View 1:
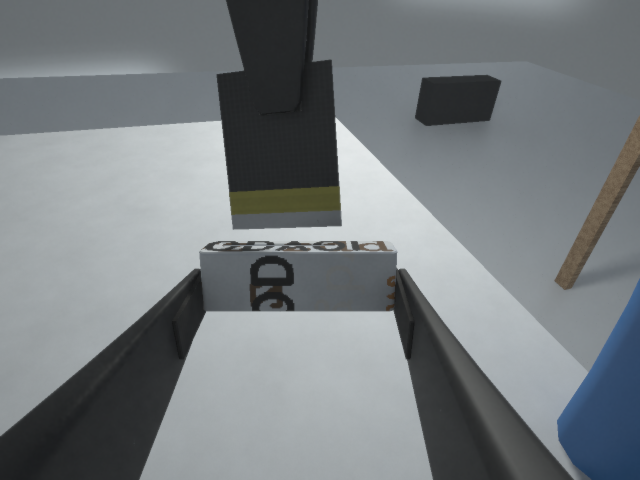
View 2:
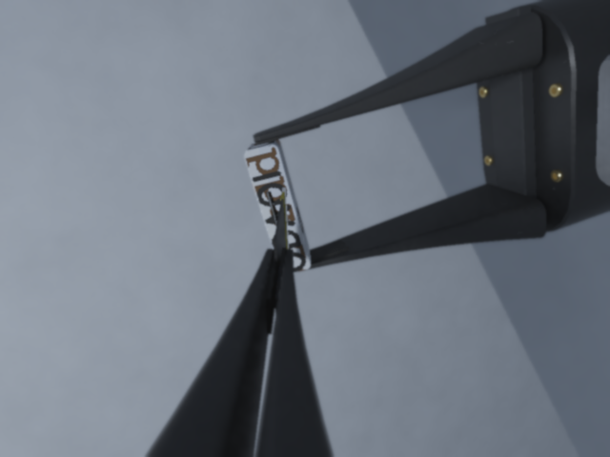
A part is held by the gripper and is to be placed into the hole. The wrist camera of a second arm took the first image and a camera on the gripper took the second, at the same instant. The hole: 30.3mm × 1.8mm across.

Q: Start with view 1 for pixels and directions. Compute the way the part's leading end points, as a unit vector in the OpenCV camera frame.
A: [0.07, 0.98, 0.17]

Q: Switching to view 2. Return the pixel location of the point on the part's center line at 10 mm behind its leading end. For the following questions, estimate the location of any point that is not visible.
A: [284, 238]

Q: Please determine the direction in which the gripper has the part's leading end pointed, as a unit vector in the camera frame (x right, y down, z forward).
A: [-0.01, -0.43, 0.90]

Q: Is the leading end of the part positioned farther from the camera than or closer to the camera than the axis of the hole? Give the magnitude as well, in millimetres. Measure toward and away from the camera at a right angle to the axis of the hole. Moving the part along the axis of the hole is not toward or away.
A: 3.5 mm closer

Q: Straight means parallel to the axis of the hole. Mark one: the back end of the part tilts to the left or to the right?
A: left

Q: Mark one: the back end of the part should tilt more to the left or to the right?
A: right

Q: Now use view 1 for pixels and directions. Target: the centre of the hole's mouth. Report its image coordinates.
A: [278, 244]

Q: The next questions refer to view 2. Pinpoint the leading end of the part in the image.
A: [286, 226]

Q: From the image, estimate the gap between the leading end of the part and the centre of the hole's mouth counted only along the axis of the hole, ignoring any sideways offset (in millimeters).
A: 5.4

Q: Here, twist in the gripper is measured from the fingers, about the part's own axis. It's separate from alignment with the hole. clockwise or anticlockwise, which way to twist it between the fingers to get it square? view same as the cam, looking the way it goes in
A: clockwise

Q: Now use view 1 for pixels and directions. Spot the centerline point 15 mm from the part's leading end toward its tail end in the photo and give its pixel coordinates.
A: [281, 169]

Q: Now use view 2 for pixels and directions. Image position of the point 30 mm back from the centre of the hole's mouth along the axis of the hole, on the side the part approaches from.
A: [276, 265]

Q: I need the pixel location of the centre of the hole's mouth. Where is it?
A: [279, 228]

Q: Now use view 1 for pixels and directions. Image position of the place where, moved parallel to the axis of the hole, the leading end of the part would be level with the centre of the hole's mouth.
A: [286, 247]

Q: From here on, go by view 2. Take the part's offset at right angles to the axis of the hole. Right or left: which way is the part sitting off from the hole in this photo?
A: right

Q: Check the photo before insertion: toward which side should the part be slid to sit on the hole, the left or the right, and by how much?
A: The left, 2.3 mm

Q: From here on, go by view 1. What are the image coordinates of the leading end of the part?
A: [285, 227]

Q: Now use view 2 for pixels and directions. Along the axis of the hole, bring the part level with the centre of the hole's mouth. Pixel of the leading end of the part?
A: [286, 220]

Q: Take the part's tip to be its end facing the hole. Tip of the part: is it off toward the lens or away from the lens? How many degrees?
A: Toward the lens, 5°

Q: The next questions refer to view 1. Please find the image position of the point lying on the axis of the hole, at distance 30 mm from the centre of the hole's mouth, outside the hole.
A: [275, 130]

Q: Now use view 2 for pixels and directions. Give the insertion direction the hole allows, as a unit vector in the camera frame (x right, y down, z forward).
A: [-0.04, -0.36, 0.93]

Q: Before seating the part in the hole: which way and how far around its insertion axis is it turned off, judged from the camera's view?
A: clockwise 12°
